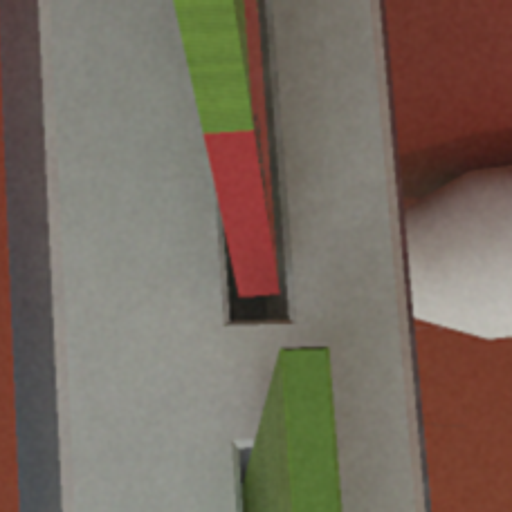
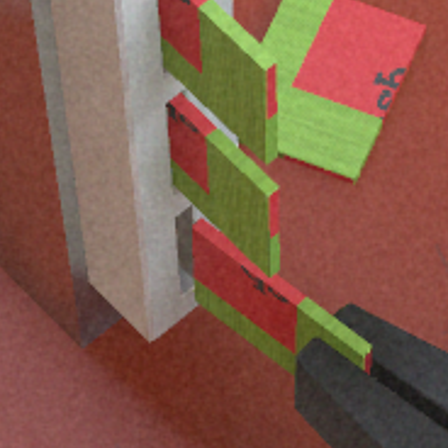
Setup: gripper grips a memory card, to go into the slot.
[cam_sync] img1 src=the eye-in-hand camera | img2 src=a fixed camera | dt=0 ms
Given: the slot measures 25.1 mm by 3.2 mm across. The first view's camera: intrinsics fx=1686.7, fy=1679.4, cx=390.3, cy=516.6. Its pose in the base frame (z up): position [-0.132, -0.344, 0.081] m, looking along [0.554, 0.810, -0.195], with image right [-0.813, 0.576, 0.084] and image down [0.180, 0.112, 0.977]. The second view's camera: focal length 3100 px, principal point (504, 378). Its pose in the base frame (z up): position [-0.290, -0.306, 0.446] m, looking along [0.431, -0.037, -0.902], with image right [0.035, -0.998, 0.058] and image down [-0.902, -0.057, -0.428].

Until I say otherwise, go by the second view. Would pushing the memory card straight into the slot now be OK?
No. Swing the memory card's tail end 6.9° down in the image and 3.7° toward the camera, pivoting on its leading end. Then push it straight in.
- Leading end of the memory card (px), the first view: (244, 89)
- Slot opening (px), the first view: (244, 103)
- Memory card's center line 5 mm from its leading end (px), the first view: (237, 44)
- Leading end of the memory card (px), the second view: (196, 259)
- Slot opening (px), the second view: (188, 251)
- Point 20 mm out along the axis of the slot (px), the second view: (279, 341)
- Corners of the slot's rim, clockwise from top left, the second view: (176, 217), (193, 204), (198, 284), (182, 296)
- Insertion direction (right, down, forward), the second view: [-0.70, -0.66, 0.27]
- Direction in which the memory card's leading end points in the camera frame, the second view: [-0.78, -0.59, 0.20]
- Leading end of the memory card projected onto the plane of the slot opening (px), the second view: (188, 251)
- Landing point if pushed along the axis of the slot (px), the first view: (242, 104)
